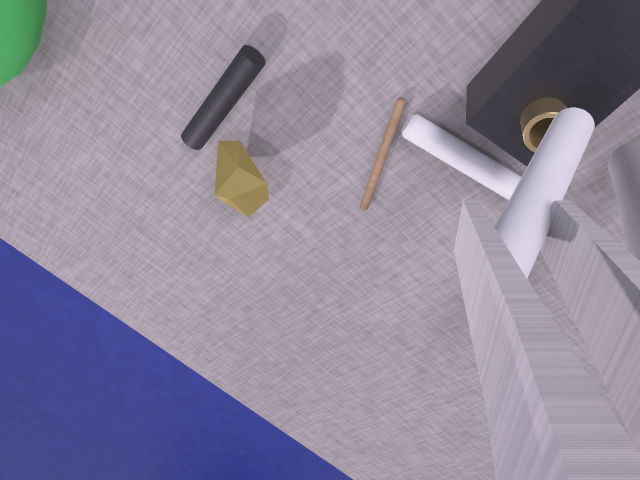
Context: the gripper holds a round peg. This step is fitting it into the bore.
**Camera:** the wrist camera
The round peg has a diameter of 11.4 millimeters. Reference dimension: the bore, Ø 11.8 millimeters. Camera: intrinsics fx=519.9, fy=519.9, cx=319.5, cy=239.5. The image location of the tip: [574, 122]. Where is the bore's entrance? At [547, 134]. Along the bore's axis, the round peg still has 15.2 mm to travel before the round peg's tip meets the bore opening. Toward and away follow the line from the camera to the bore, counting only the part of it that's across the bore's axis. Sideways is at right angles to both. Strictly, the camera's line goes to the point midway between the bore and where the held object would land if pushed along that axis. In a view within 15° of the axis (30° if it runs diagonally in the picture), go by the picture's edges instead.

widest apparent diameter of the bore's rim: 39 px
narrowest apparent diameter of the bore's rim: 31 px
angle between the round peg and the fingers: 34.1 degrees
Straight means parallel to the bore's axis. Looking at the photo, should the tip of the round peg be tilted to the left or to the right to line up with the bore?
To the left.
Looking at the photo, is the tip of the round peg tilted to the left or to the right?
To the right.
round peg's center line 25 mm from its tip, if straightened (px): [589, 166]
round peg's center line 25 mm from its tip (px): [551, 169]
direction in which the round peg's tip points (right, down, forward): [0.53, -0.63, 0.57]
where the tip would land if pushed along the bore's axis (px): [567, 100]
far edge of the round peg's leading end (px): [577, 134]
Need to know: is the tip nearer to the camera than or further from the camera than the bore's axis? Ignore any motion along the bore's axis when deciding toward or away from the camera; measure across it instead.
nearer
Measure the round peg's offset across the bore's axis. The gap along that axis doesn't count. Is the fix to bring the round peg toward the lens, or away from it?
Away from the lens, 9.3 mm.
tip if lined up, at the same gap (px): [553, 157]
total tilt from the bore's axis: 20.8 degrees
